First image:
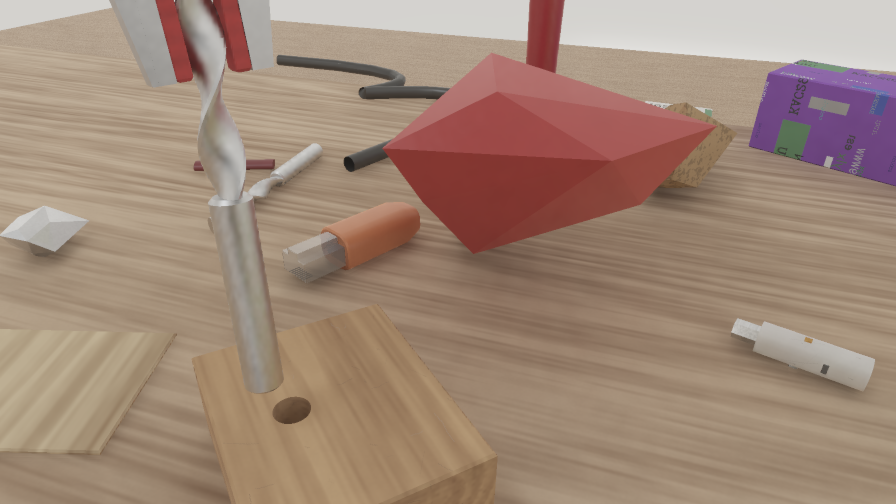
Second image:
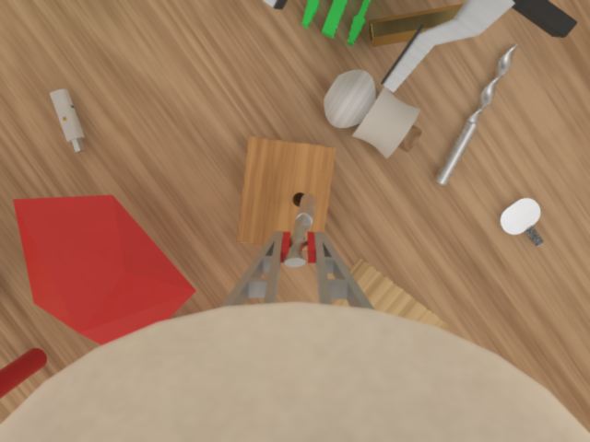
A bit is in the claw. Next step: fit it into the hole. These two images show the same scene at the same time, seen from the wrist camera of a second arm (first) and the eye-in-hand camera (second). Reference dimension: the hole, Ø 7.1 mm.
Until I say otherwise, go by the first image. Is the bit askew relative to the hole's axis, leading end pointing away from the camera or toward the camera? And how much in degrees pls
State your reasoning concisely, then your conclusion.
If it were straight, the bit would be seen about 49° from end-on
It's seen about 59° from end-on
Its rear end leans 59 - 49 = 10° away from the camera, so its leading end points toward the camera
=> toward, 10°
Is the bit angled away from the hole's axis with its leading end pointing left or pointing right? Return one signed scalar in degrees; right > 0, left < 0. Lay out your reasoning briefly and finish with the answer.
Leading end at x=265, y=385
50 mm back along its center line: x=210, y=92
If it were straight, that would be at x=215, y=104
The difference has a component of 4.2 px left
At about 7.53 px/mm, that's 4.2 / 7.53 = 0.6 mm
Its rear end leans asin(0.6 / 50) = 1° that way, so its leading end points right
=> +1
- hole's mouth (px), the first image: x=291, y=410
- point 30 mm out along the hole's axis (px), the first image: x=271, y=273
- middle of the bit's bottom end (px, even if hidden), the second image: x=308, y=200
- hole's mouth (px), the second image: x=299, y=199
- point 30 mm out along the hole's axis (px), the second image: x=297, y=205
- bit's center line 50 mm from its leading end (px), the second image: x=301, y=234
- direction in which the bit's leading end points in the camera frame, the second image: [0.07, -0.28, 0.96]
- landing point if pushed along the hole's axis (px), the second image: x=308, y=198
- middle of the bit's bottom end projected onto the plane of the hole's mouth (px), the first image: x=271, y=421
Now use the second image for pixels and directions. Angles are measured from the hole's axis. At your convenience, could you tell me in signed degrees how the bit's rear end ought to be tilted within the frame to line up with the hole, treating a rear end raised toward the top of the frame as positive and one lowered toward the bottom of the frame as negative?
+10°
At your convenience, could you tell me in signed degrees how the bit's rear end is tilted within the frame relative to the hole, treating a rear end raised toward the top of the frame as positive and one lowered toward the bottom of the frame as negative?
-10°
